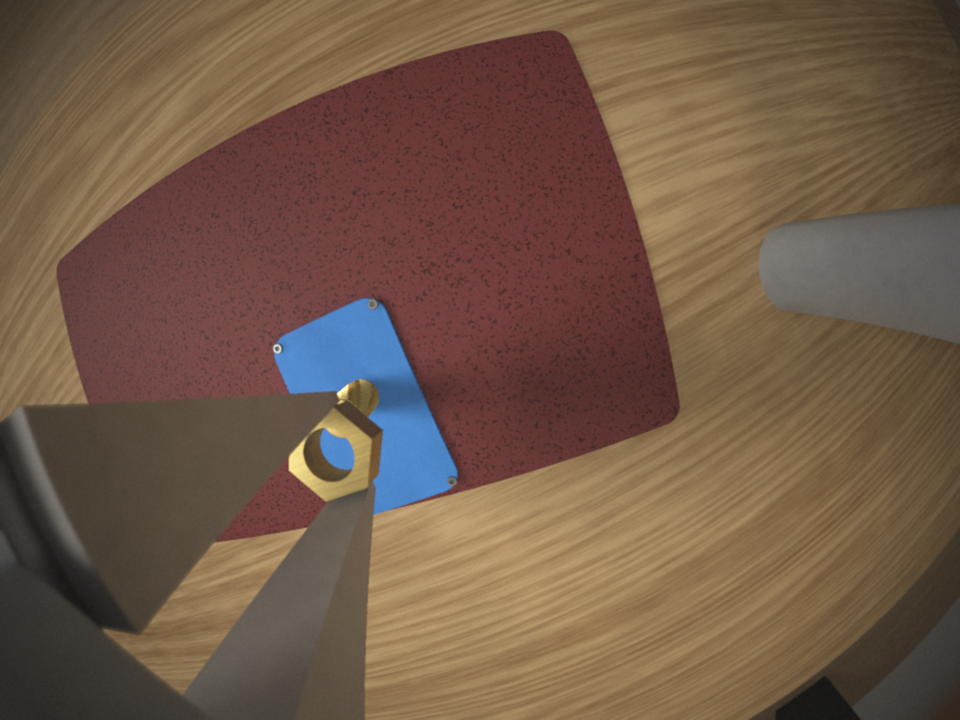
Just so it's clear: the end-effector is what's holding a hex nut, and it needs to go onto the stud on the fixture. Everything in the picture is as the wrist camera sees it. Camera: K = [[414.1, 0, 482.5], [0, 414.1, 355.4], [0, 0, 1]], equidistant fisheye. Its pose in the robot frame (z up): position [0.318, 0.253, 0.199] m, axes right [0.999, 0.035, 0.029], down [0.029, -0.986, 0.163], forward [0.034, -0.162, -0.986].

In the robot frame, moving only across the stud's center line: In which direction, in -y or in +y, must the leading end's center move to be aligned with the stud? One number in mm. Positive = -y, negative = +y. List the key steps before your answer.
Move right ≈ -9.1 mm, along [1.00, 0.03, 0.00]
Move down in the image ≈ -2.6 mm, along [0.03, -1.00, 0.00]
y: -9.1 × 0.03 + -2.6 × -1.0 = 2.3 mm
Final answer: -2.3
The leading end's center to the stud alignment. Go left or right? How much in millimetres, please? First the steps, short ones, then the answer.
Leading end at (343, 445), stud at (340, 418)
Gap along the axis ≈ 25.6 mm
Pushed straight on, it lands at (359, 424)
Its miss has a component of 18.6 px right
Scale that way ≈ 2.04 px/mm
Offset = 18.6 / 2.04 = 9.1 mm
Final answer: Left, 9.1 mm
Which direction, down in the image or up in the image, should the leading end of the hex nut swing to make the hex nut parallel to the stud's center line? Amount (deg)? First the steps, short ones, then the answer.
Leading end at (343, 445)
10 mm back along its center line: (334, 450)
If it were straight, that would be at (336, 454)
The difference has a component of 3.4 px up in the image
At about 2.43 px/mm, that's 3.4 / 2.43 = 1.4 mm
Its rear end leans asin(1.4 / 10) = 8° that way, so its leading end points down in the image
Final answer: Up, 8°
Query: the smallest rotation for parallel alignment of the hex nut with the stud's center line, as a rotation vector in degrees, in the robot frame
[8, 3, 0]
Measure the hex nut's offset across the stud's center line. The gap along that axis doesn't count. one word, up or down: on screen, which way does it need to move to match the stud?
up
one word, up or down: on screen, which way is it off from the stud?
down
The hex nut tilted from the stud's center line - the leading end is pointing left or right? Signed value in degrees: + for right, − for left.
2
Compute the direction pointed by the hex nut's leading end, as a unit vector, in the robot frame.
[0.05, -0.14, -0.99]
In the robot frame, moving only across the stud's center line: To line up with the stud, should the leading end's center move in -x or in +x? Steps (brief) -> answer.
Move right ≈ -9.1 mm, along [1.00, 0.03, 0.00]
Move down in the image ≈ -2.6 mm, along [0.03, -1.00, 0.00]
x: -9.1 × 1.0 + -2.6 × 0.03 = -9.2 mm
Final answer: -x
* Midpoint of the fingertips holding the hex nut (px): (340, 444)
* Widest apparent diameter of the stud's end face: 39 px
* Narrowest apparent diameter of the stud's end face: 34 px
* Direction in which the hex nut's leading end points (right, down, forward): [0.01, -0.02, 1.00]
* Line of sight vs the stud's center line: 26°
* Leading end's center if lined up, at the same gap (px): (322, 438)
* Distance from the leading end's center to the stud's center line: 9.4 mm
